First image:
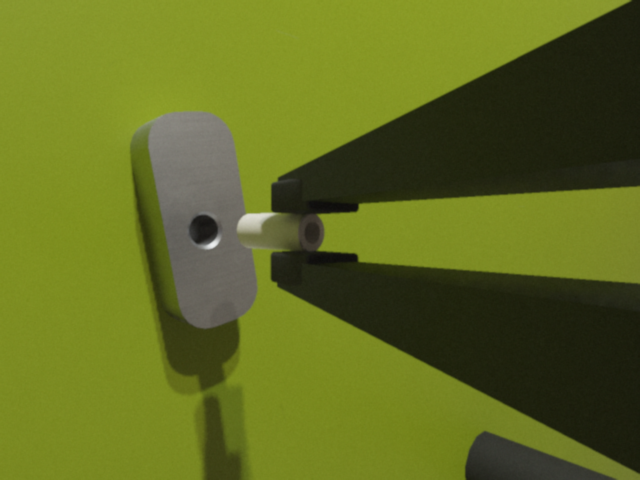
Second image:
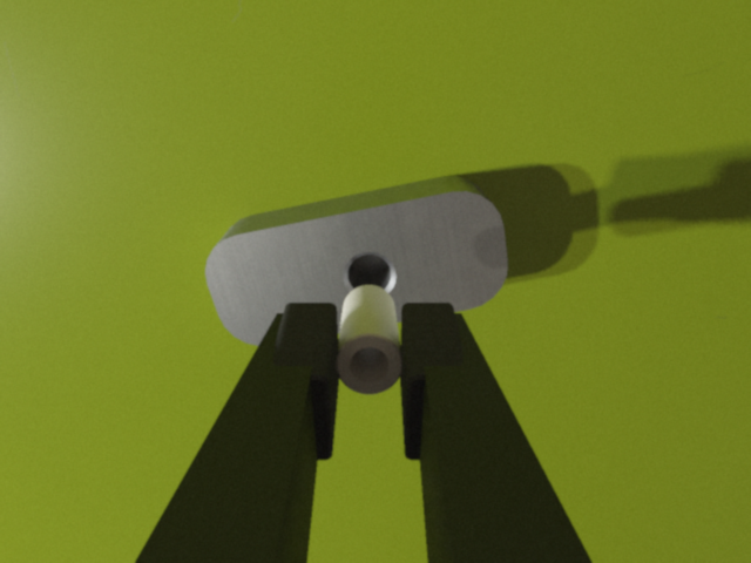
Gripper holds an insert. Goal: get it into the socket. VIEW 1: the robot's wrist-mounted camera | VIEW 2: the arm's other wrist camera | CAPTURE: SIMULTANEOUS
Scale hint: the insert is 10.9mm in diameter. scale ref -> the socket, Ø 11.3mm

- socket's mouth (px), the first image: [205, 230]
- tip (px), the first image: [250, 230]
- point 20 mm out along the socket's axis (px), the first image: [234, 230]
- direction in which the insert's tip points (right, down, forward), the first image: [-0.74, -0.03, 0.67]
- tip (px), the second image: [368, 309]
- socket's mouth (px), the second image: [369, 276]
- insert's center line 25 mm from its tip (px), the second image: [369, 360]
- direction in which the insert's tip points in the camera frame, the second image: [-0.01, -0.28, 0.96]
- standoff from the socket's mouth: 25.0 mm
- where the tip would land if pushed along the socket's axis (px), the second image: [369, 265]
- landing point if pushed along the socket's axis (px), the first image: [213, 230]
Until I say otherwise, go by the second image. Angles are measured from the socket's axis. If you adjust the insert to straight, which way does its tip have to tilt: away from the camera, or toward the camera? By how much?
Toward the camera, 7 degrees
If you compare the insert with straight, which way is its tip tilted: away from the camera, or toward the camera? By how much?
Away from the camera, 7 degrees
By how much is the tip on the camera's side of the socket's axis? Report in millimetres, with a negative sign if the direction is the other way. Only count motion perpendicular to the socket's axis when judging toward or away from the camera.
3.0
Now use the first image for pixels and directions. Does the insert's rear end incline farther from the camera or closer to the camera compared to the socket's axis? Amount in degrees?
farther, 7°
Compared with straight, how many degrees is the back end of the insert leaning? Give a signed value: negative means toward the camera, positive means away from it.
+7°
